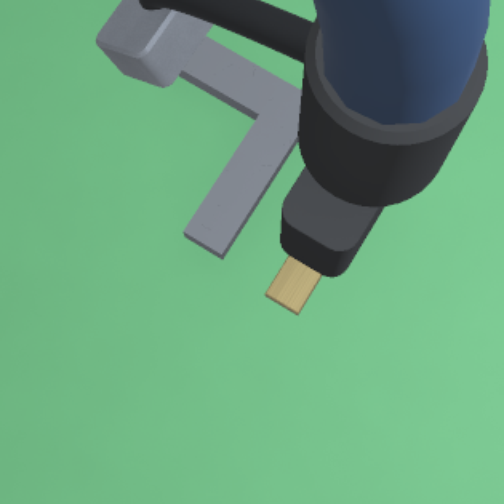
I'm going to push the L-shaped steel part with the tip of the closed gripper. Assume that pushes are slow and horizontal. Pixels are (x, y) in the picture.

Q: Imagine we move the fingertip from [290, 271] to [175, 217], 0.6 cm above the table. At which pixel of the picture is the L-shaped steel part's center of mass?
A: [237, 127]

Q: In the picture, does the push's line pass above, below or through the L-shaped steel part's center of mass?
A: Below it

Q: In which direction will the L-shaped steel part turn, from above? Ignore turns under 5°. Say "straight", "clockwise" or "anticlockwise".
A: clockwise
